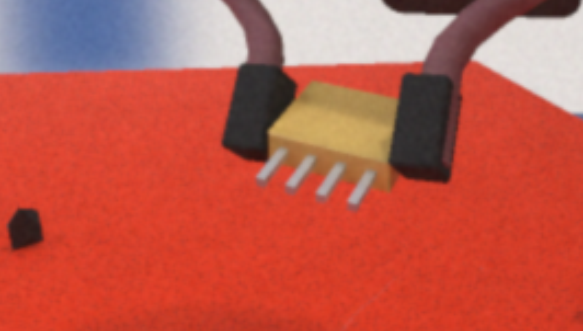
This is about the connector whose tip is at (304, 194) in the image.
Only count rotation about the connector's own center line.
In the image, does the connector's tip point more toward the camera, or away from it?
Toward
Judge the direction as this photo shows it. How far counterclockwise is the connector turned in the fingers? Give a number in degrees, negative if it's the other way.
-9
